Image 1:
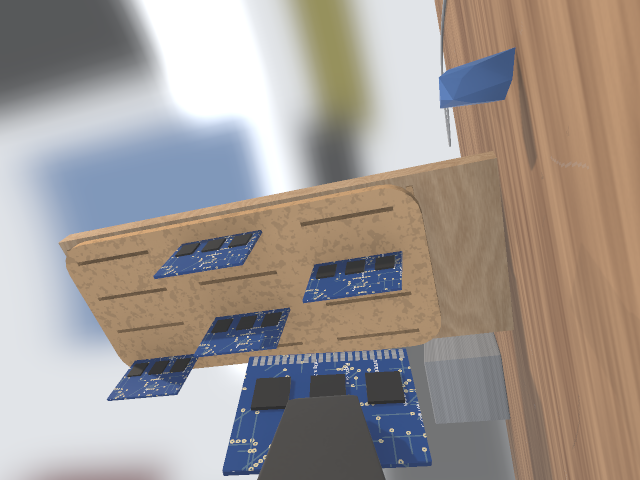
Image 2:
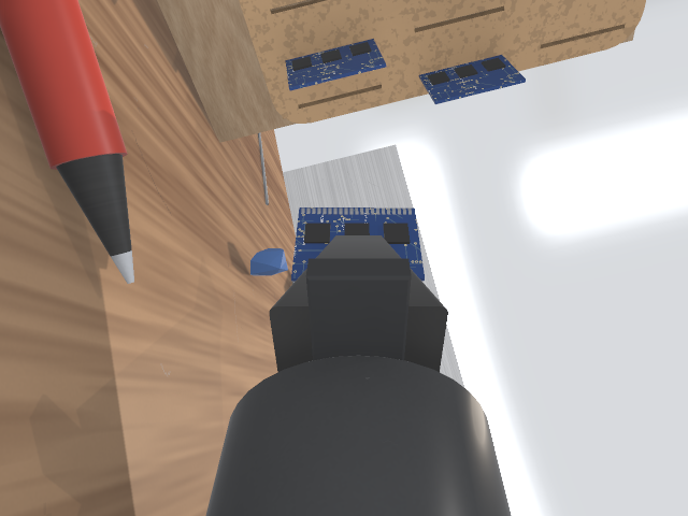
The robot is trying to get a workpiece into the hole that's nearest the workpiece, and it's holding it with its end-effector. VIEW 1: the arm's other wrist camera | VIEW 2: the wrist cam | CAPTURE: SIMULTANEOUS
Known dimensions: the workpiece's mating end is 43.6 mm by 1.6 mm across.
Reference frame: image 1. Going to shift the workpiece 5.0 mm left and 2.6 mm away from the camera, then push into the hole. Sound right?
Not yet. Tilt the workpiece's rear end 8 degrees left and 4 degrees away from the camera, pivoting on its leading end. Twist it 11 degrees counterclockwise, as seen from its rear end. Then make that move, and push it straight in.
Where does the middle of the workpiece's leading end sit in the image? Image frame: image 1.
x=327, y=354
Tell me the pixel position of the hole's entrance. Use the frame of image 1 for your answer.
x=345, y=216
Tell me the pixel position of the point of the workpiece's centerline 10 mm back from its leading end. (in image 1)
x=327, y=380
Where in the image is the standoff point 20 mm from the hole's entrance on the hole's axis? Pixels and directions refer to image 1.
x=340, y=237
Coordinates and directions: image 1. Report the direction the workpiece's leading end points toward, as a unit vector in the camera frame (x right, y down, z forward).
[-0.01, -0.44, 0.90]
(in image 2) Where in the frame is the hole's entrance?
x=339, y=96
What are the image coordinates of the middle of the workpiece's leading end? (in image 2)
x=357, y=208
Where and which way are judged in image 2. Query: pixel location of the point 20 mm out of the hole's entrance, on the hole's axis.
x=345, y=114
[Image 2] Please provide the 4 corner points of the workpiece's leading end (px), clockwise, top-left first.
x=300, y=207, x=414, y=207, x=413, y=210, x=300, y=210
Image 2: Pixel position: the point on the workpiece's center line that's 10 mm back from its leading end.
x=357, y=226
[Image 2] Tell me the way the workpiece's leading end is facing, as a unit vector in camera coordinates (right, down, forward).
[-0.01, -0.72, 0.70]
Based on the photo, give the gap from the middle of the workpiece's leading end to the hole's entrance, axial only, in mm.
92.4 mm
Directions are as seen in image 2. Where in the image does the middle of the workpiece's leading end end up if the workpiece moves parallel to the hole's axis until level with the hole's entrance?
x=329, y=99
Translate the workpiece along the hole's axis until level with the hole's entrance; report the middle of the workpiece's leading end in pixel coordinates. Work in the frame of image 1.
x=357, y=214
